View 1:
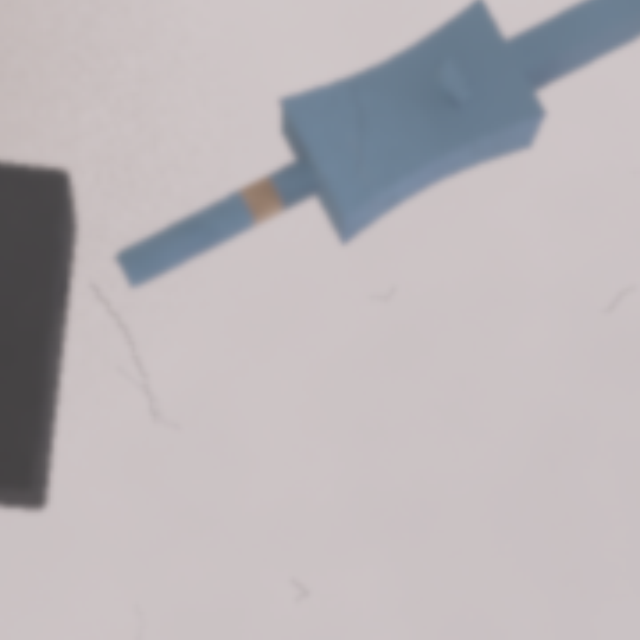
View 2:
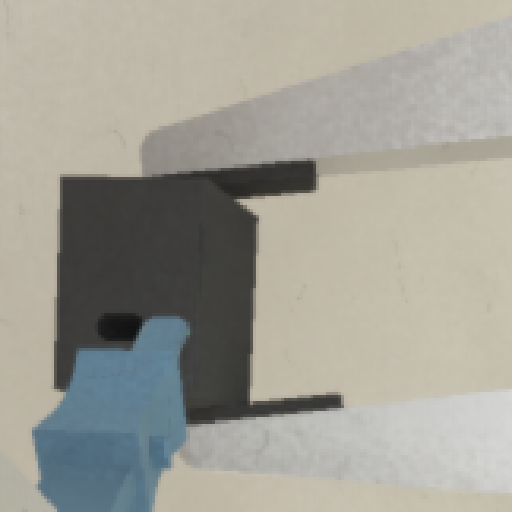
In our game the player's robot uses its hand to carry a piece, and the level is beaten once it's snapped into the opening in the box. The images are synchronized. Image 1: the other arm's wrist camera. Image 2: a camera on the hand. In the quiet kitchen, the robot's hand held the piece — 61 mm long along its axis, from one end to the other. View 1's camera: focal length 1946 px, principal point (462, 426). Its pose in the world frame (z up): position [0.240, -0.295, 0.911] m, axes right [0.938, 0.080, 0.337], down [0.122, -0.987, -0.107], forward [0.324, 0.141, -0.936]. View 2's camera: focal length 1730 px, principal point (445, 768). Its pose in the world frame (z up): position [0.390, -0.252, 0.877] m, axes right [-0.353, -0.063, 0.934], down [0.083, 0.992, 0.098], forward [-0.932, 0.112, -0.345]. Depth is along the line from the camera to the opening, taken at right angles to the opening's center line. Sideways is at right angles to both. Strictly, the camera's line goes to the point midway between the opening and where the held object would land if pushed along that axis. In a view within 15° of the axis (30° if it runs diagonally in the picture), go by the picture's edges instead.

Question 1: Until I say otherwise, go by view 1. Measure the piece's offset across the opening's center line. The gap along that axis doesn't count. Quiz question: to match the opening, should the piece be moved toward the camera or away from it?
Away from it
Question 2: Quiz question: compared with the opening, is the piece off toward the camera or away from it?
Toward it
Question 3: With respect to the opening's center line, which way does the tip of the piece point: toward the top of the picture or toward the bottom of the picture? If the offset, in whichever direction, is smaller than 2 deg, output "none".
Down
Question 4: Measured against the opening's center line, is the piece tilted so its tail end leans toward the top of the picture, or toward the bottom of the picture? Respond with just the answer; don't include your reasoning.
Up
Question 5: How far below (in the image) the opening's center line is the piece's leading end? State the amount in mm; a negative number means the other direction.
-1.4
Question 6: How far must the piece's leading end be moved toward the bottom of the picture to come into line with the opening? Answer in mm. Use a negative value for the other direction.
1.4
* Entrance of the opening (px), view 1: (65, 289)
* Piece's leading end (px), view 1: (122, 272)
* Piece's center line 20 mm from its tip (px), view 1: (426, 115)
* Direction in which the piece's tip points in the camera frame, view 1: [-0.87, 0.47, -0.12]
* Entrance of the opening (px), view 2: (120, 327)
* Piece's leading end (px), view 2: (168, 326)
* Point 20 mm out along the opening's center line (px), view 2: (25, 287)
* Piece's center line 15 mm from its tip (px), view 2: (126, 410)
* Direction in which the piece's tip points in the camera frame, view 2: [0.10, -0.64, 0.76]
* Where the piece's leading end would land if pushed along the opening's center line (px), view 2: (181, 332)
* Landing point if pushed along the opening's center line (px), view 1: (62, 265)
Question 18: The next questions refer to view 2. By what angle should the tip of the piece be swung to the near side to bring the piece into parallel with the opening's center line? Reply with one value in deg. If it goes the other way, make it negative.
17.9
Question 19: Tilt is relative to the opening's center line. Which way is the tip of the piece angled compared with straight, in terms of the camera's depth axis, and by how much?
Away from the camera, 17.9°
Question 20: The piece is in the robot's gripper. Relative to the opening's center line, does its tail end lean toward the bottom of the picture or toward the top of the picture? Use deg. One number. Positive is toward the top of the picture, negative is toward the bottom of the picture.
-29.4
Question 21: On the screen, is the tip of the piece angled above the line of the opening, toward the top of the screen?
Yes
